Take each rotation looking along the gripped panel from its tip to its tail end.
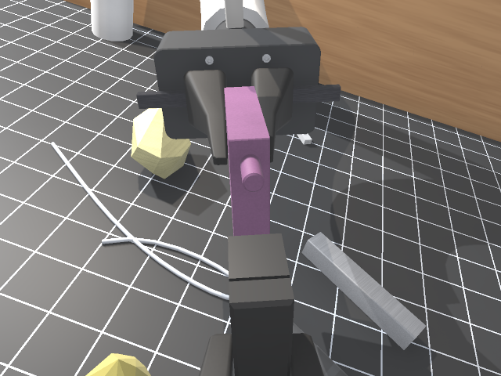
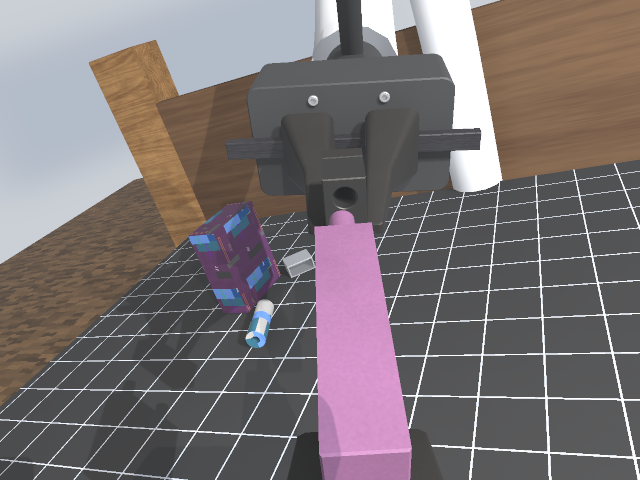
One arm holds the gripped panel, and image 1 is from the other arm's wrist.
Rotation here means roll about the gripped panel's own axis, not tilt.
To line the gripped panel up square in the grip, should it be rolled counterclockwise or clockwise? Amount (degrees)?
0°
